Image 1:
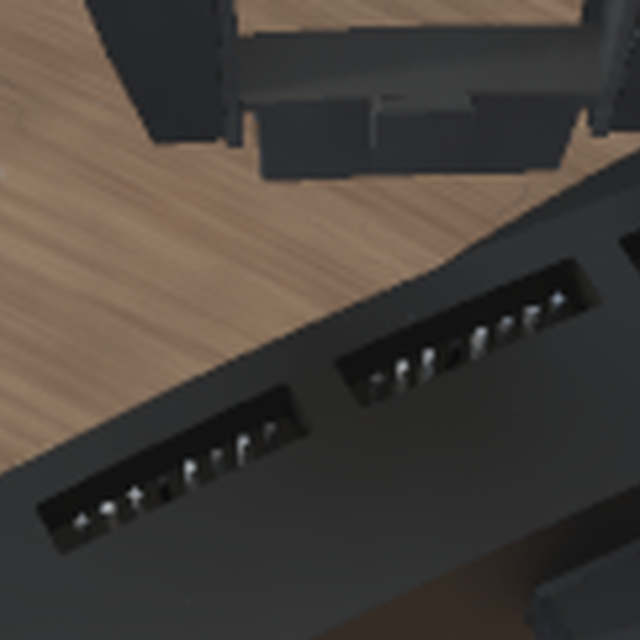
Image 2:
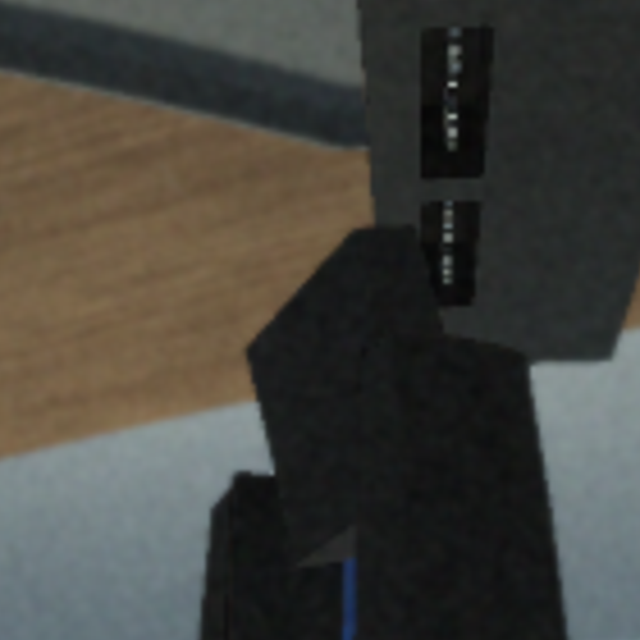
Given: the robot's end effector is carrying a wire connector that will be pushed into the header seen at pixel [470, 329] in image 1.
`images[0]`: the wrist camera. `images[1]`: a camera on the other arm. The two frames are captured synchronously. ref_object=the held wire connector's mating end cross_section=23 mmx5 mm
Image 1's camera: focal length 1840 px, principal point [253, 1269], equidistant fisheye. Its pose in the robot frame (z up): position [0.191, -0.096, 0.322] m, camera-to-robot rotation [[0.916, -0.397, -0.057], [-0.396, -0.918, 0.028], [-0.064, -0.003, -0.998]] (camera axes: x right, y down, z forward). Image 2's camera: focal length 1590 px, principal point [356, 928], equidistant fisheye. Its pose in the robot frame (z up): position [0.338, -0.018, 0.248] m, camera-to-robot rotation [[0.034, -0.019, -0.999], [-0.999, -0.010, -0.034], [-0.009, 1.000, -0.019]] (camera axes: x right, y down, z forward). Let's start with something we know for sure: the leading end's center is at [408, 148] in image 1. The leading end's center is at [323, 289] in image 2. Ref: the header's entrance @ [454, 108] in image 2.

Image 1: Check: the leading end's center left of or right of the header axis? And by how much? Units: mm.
6.8 mm left
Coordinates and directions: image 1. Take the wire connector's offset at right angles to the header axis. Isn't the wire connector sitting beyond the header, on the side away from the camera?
Yes
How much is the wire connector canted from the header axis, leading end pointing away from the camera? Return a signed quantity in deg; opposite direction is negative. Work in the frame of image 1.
+11
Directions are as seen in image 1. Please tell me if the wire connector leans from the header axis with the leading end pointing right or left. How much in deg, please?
1° left
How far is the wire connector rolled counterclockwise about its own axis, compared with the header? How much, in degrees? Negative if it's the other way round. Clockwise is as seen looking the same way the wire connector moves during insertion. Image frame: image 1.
-24
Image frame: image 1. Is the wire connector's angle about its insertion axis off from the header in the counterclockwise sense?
No.
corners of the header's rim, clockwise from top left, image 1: [331, 360], [574, 255], [605, 303], [361, 410]
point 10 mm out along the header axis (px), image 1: [480, 276]
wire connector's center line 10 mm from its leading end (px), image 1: [414, 102]
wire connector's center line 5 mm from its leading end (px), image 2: [338, 351]
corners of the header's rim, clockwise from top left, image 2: [419, 28], [495, 25], [483, 177], [420, 180]
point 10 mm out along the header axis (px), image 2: [465, 221]
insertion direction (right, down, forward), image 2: [-0.06, -1.00, 0.02]
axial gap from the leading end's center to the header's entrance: 14.6 mm
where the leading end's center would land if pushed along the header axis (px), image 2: [313, 121]
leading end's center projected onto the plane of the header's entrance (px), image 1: [400, 235]
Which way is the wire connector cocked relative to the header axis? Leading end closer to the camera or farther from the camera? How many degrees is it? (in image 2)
6° closer
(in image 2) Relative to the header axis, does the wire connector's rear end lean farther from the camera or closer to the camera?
farther
